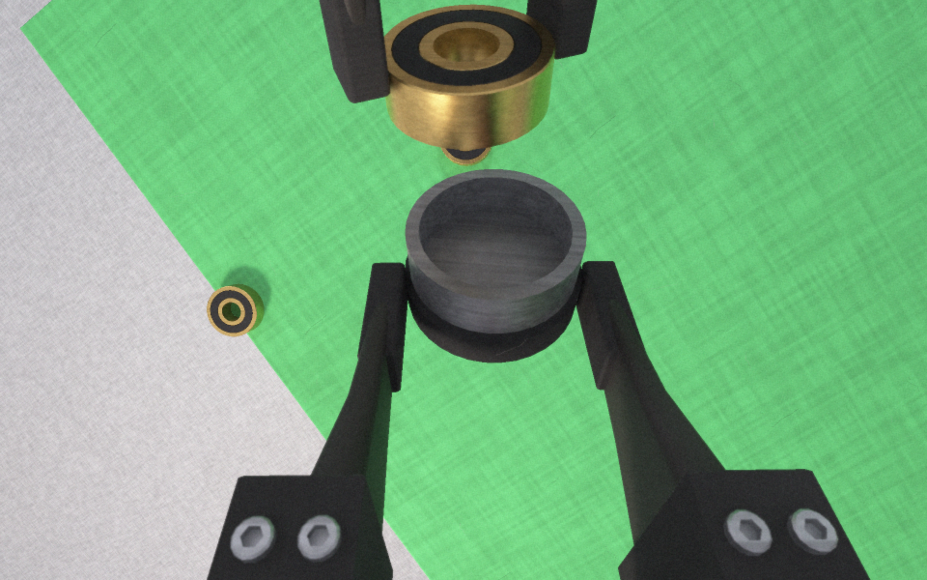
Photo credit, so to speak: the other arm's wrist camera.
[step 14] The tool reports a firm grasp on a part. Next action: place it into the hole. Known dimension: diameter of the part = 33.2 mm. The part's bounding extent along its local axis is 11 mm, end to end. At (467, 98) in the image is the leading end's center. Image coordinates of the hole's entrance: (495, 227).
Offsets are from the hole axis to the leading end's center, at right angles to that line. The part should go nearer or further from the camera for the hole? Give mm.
Nearer, 15.0 mm.

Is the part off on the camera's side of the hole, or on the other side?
the other side

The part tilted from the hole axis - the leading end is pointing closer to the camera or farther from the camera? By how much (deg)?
0 deg

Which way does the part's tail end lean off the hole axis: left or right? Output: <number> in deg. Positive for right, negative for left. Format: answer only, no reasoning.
-1
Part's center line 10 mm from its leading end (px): (466, 50)
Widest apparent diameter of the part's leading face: 161 px
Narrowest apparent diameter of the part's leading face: 93 px
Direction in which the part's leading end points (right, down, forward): [0.04, 0.60, 0.80]
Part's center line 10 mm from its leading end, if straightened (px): (467, 50)
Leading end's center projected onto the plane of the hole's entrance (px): (467, 181)
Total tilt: 1 deg
